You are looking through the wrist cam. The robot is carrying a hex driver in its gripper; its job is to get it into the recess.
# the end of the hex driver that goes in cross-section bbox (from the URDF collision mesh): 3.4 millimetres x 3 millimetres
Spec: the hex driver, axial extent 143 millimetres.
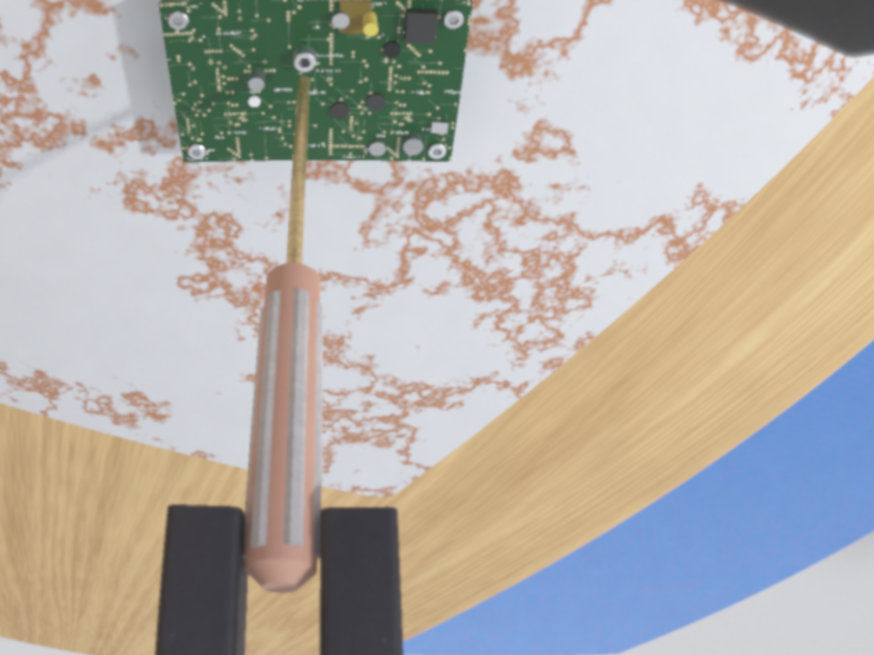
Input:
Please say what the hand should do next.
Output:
Shift the hex driver 2.3 mm closer to the camera. Then push it straight in.
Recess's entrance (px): (304, 63)
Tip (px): (304, 80)
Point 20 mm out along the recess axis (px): (302, 98)
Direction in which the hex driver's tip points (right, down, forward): [0.00, -0.76, 0.65]
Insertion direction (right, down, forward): [0.00, -0.77, 0.64]
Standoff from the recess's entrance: 6.0 mm
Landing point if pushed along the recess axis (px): (304, 70)
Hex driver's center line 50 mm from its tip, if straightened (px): (299, 188)
